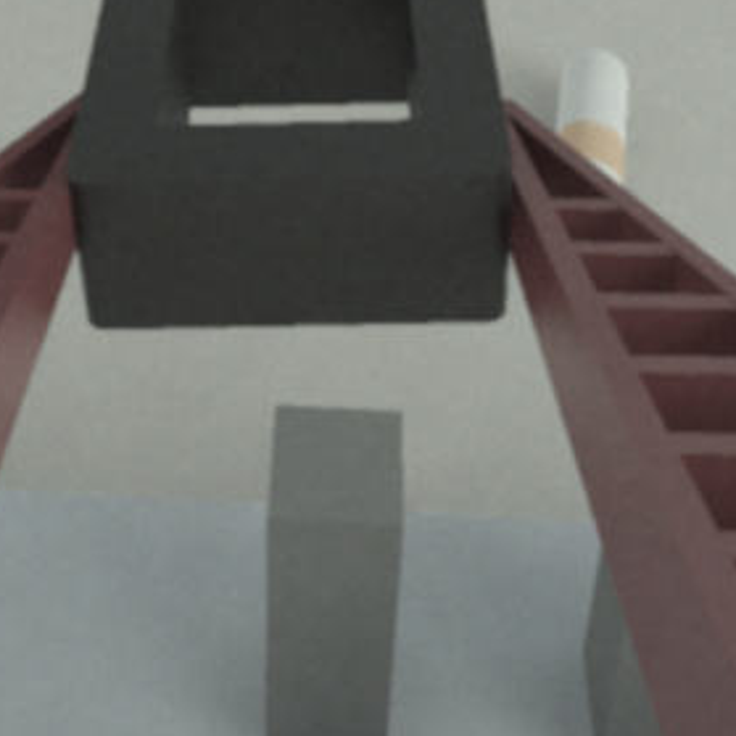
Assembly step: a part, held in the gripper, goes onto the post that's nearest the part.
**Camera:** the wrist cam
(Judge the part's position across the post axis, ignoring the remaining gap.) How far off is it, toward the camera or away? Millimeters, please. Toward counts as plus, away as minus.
+5 mm
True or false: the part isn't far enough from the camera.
True
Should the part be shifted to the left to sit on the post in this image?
No
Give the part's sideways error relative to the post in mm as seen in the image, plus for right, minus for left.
-5 mm
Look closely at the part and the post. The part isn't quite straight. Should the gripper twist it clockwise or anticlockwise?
clockwise
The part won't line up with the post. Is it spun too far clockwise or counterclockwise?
It's spun 2° too far counterclockwise.
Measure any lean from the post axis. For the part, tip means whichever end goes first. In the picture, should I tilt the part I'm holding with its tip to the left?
Yes
